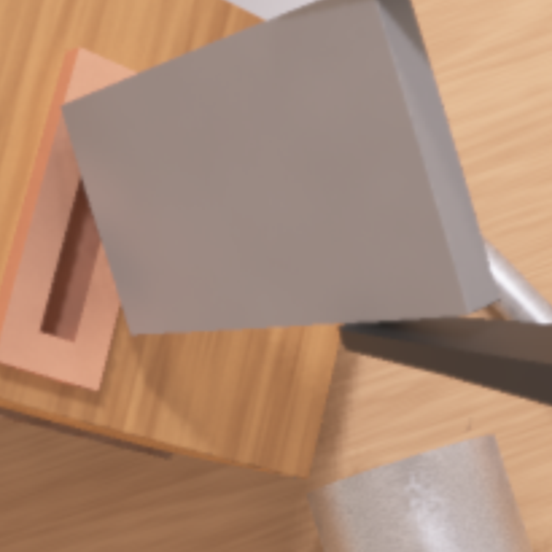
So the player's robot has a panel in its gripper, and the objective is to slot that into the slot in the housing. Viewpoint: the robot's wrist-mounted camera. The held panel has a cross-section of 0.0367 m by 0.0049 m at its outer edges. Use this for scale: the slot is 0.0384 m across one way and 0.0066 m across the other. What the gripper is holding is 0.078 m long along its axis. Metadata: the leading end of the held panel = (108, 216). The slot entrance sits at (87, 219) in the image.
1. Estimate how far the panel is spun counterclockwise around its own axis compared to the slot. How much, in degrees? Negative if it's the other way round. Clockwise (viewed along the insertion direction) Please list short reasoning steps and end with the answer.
Across its leading end, its midline runs from (73, 101) to (143, 329)
Matched to the slot, that would run from (135, 105) to (80, 331)
So it's rolled about 34° counterclockwise
Final answer: 34
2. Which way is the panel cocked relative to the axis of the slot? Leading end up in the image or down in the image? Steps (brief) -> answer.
Leading end at (108, 216)
50 mm back along its center line: (287, 175)
If it were straight, that would be at (314, 205)
The difference has a component of 30.9 px up in the image
At about 8.16 px/mm, that's 30.9 / 8.16 = 3.8 mm
Its back end leans asin(3.8 / 50) = 4° that way, so its leading end points down in the image
Final answer: Down
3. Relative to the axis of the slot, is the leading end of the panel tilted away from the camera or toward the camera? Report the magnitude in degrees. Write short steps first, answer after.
If it were straight, the panel would be seen about 31° from end-on
It's seen about 27° from end-on
Its back end leans 31 - 27 = 4° toward the camera, so its leading end points away from the camera
Final answer: Away, 4 deg
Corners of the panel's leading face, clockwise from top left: (59, 105), (86, 98), (156, 324), (130, 334)
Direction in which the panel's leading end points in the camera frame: [-0.54, 0.14, 0.83]
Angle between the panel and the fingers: 11 deg
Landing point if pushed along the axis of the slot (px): (91, 217)
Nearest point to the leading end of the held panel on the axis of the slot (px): (104, 218)
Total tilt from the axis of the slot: 6 deg
